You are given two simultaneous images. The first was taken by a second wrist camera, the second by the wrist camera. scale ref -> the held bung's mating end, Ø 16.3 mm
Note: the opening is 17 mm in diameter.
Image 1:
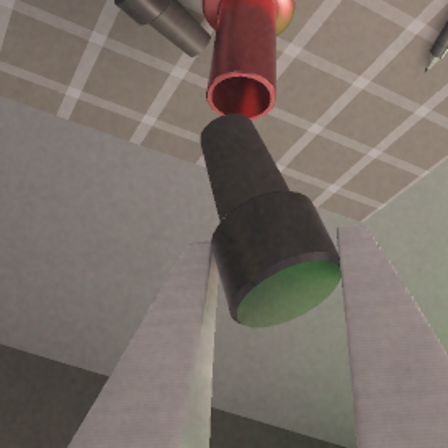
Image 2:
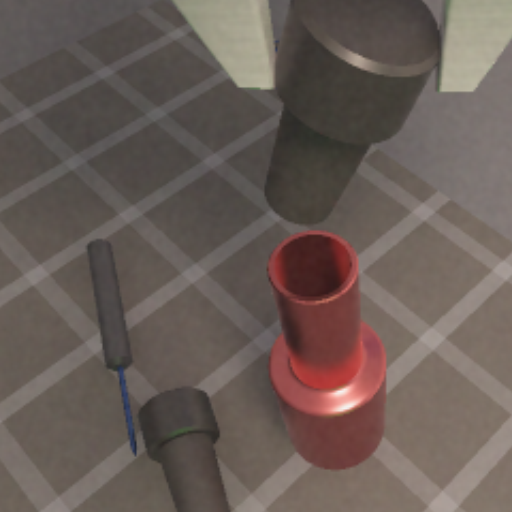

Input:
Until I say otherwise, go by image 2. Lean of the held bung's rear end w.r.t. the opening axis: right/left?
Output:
Right

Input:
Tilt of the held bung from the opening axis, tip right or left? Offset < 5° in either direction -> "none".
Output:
Left

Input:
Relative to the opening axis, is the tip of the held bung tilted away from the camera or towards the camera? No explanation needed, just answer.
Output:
Away

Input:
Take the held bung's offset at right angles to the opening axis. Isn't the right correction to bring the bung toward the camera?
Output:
Yes
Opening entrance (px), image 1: [241, 98]
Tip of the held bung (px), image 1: [227, 134]
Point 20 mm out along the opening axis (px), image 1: [236, 154]
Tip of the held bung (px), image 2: [299, 196]
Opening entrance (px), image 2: [312, 264]
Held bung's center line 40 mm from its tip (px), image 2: [366, 28]
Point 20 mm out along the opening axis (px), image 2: [303, 202]
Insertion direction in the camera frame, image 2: [-0.01, 0.52, 0.85]
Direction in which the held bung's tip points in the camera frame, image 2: [-0.36, 0.45, 0.82]
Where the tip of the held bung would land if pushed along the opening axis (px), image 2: [307, 248]
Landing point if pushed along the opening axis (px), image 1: [232, 88]

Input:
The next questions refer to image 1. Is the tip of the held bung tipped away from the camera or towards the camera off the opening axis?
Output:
Away

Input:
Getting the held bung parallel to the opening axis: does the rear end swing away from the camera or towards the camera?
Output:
Away
